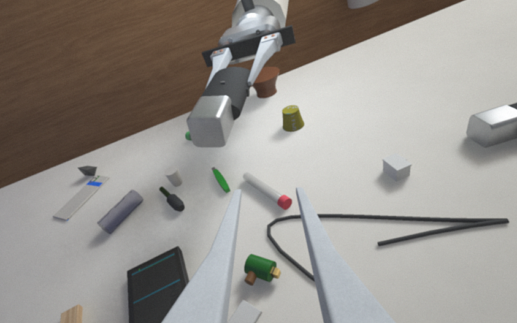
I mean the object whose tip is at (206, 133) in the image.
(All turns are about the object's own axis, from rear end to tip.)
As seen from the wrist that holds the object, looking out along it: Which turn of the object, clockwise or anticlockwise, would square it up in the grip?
Clockwise

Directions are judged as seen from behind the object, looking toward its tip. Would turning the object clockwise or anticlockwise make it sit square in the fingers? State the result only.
Clockwise
